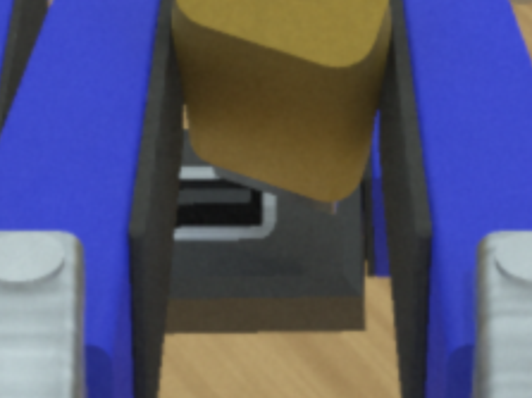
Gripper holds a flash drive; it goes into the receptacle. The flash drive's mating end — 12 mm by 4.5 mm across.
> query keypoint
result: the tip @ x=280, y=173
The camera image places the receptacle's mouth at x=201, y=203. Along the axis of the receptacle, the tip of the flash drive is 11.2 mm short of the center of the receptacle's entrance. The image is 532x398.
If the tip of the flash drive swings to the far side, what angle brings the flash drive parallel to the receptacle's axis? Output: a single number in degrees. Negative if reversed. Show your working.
If it were straight, the flash drive would be seen about 17° from end-on
It's seen about 15° from end-on
Its rear end leans 17 - 15 = 2° to the near side, so its tip points to the far side
So: -2
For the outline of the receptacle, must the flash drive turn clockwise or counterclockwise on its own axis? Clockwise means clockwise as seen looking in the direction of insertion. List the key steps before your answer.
Across its tip, its midline runs from x=220, y=152 to x=341, y=193
Matched to the receptacle, that would run from x=216, y=173 to x=344, y=173
So it's rolled about 19° clockwise
So: Counterclockwise
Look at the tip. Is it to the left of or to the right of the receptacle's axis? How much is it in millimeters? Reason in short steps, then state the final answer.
Tip at x=280, y=173, receptacle at x=201, y=203
Gap along the axis ≈ 11.2 mm
Pushed straight in, it lands at x=288, y=205
Its miss has a component of 82.6 px right
Scale that way ≈ 10.13 px/mm
Offset = 82.6 / 10.13 = 8.2 mm
So: Right, 8.2 mm
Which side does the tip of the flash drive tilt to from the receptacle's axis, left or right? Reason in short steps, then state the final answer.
Tip at x=280, y=173
30 mm back along its center line: x=281, y=73
If it were straight, that would be at x=255, y=64
The difference has a component of 21.9 px right
At about 12.72 px/mm, that's 21.9 / 12.72 = 1.7 mm
Its rear end leans asin(1.7 / 30) = 3° that way, so its tip points left
So: Left
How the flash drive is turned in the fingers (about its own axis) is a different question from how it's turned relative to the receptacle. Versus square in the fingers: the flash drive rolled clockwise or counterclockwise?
Clockwise
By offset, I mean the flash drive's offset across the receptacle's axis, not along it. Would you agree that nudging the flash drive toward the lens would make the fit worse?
Yes
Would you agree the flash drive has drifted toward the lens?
Yes
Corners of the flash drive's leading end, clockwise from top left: x=228, y=130, x=349, y=171, x=333, y=216, x=212, y=175
